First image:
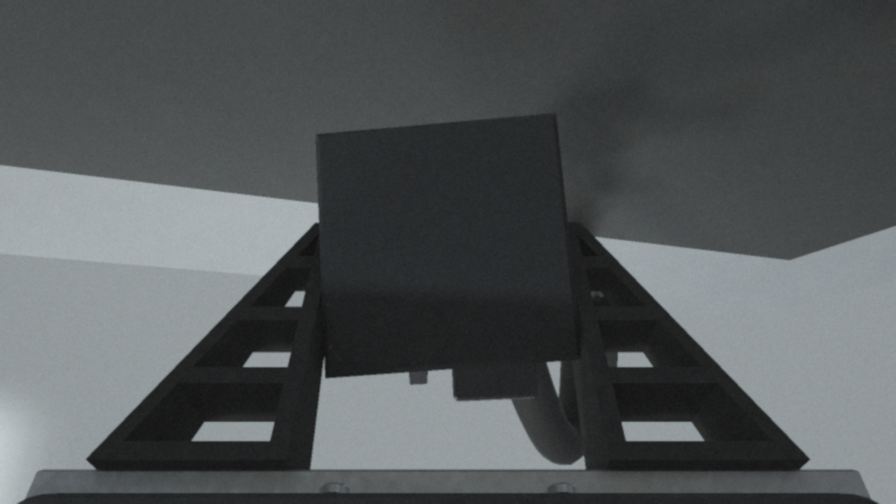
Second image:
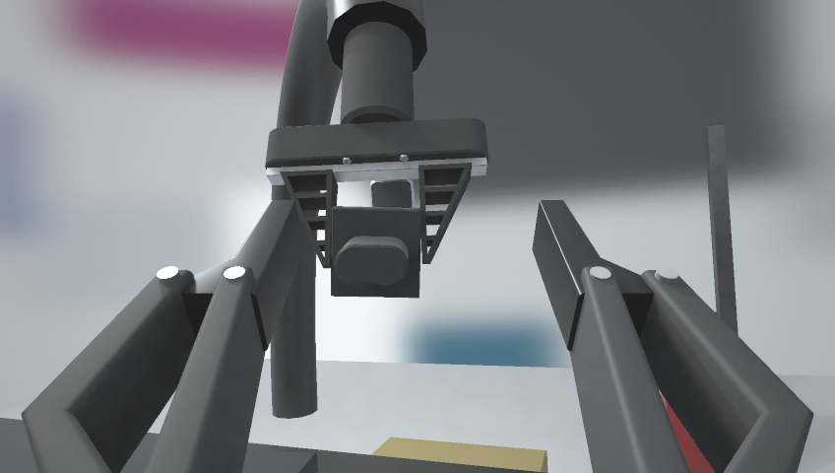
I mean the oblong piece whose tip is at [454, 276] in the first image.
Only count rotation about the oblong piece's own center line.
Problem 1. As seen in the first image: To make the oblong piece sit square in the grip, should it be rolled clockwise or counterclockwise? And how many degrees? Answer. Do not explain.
4 degrees clockwise
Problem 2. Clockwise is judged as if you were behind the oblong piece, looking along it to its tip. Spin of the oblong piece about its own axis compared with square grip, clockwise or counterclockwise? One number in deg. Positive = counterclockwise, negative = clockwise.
4
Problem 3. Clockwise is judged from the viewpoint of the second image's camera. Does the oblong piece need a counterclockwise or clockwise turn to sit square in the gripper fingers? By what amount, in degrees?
4 degrees counterclockwise
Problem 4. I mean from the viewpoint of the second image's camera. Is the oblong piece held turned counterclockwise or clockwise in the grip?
clockwise
